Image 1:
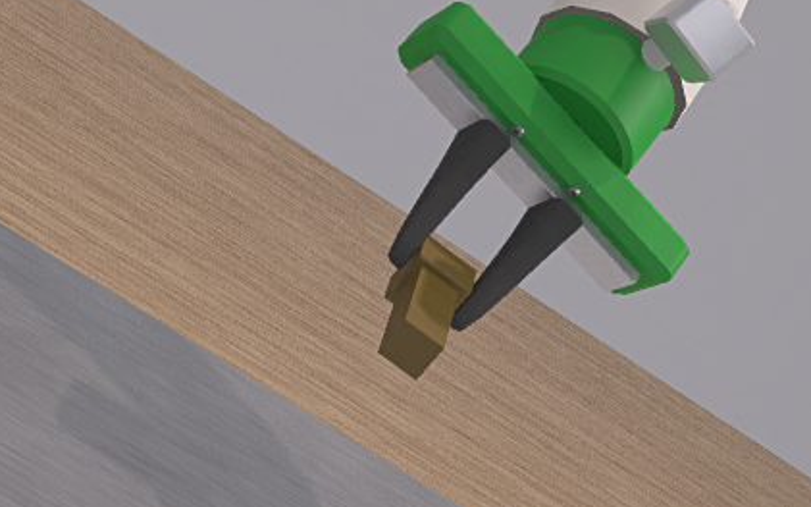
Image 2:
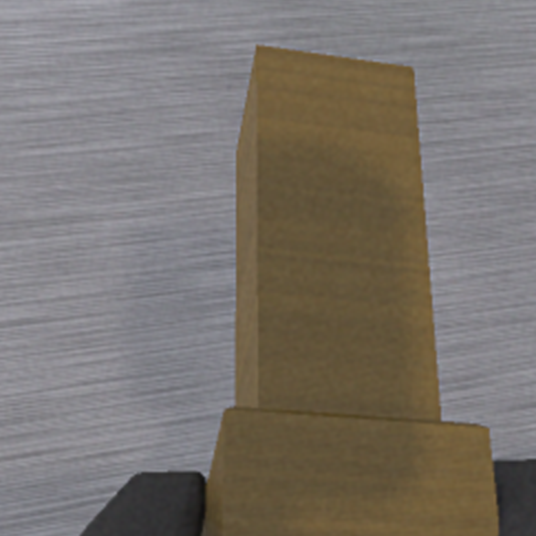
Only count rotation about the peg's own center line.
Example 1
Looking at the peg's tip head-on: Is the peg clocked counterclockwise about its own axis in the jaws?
Yes
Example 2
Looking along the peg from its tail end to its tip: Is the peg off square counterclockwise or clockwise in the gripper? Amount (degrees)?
12° clockwise
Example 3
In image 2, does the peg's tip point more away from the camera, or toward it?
Away
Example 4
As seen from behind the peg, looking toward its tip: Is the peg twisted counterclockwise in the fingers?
No
